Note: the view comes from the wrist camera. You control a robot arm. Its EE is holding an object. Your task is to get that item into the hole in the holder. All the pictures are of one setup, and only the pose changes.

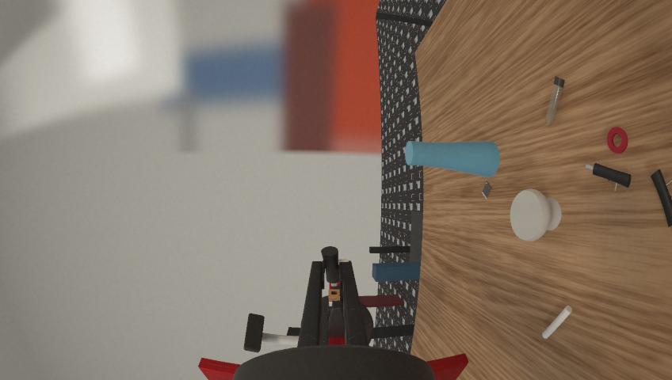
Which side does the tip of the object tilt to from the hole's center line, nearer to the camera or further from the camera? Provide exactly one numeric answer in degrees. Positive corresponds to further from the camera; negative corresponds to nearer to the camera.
0

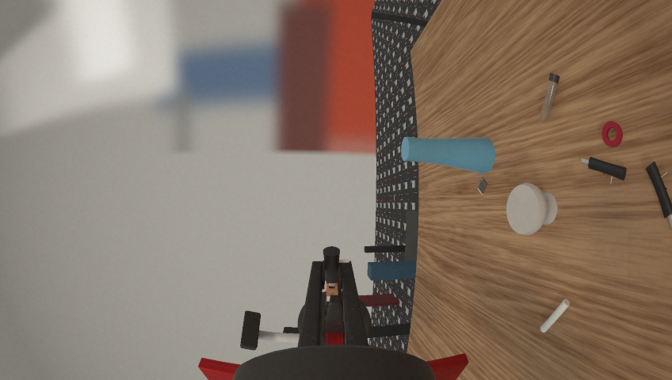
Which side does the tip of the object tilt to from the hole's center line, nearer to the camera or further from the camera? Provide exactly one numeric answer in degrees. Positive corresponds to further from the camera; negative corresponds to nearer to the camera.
0

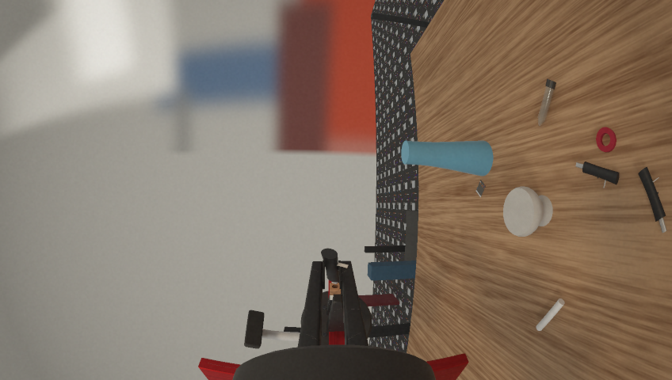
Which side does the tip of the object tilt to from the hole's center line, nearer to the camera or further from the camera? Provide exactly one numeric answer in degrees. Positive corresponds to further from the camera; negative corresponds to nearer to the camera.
5

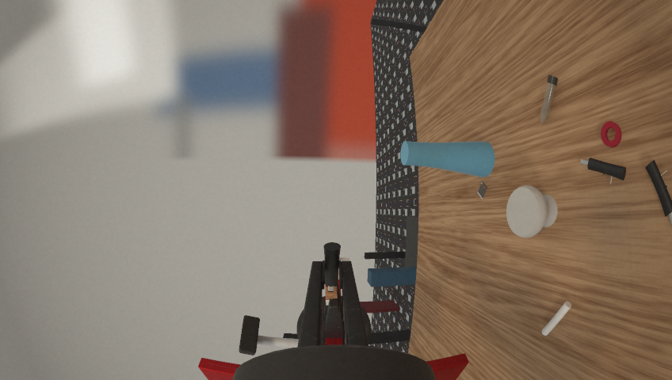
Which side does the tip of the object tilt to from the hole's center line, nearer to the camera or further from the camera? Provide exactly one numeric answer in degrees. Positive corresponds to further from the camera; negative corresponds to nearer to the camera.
-8

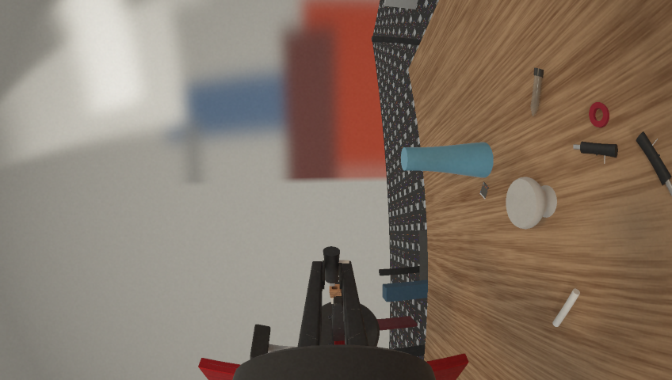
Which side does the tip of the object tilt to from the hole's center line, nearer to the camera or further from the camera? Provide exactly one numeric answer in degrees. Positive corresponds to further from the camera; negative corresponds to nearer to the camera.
7

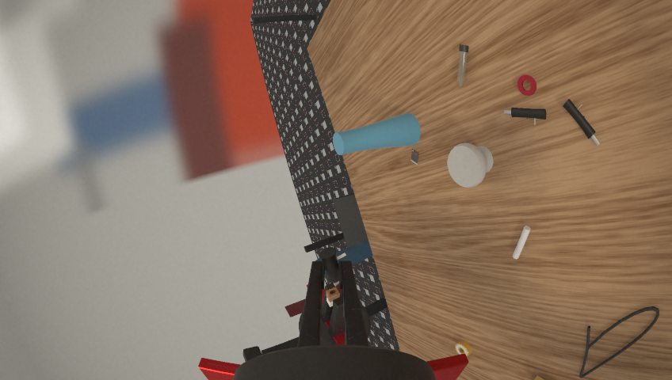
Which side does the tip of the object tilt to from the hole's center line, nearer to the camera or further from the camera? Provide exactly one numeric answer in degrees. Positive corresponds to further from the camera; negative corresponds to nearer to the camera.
3

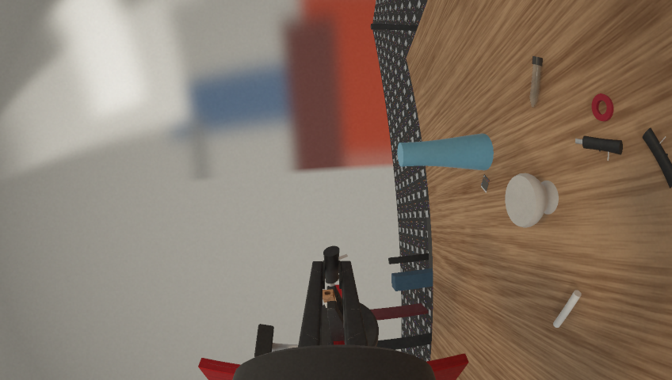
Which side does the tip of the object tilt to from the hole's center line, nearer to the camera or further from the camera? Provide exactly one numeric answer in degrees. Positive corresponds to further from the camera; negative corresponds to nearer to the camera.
5

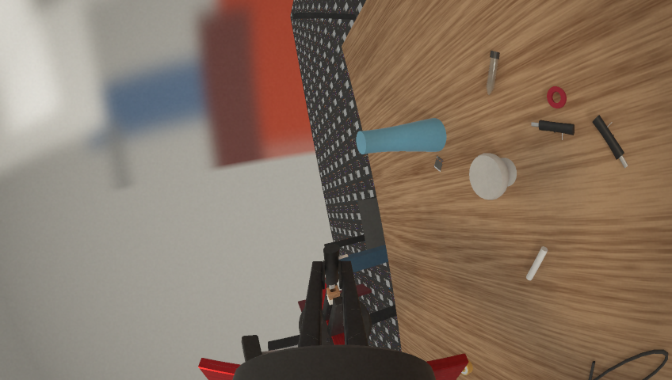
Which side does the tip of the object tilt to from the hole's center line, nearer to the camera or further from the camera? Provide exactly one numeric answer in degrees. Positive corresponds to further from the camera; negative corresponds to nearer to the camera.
-5
